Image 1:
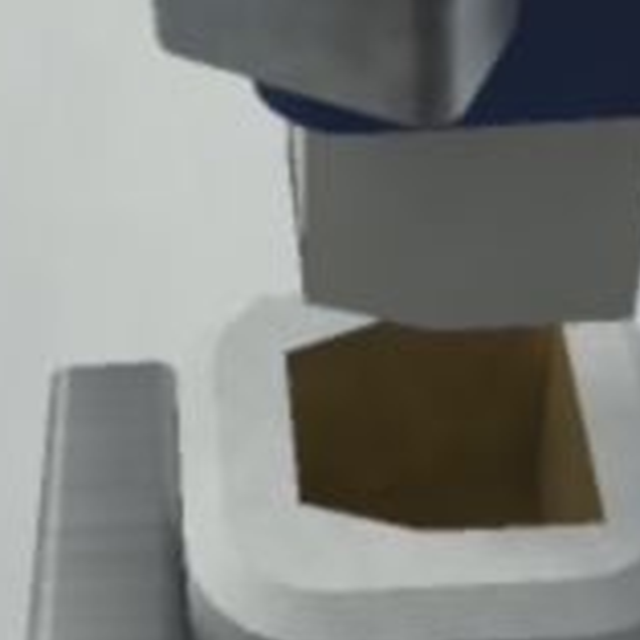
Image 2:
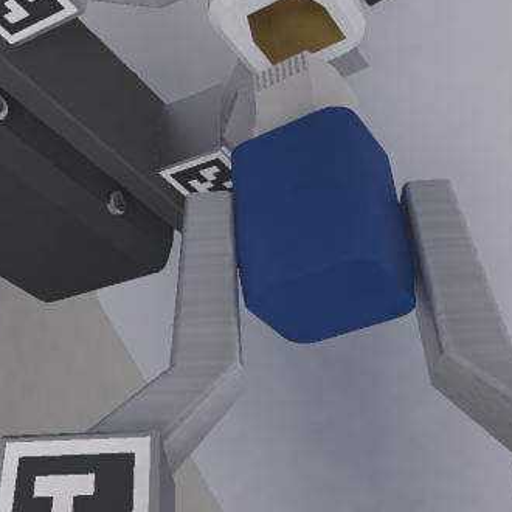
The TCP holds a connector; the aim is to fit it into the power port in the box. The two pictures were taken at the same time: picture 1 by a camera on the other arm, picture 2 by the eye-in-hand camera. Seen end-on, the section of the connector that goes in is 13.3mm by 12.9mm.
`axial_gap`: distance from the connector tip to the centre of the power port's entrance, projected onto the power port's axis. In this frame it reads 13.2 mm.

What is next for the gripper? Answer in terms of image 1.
It's lined up and straight, so push it straight in.
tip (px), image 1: [450, 222]
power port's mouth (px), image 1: [435, 418]
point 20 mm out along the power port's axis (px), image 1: [457, 104]
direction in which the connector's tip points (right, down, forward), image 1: [0.08, 0.68, 0.73]
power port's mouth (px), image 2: [292, 29]
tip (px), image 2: [299, 87]
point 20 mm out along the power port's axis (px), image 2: [304, 119]
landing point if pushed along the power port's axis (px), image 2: [291, 29]
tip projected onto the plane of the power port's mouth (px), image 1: [436, 418]
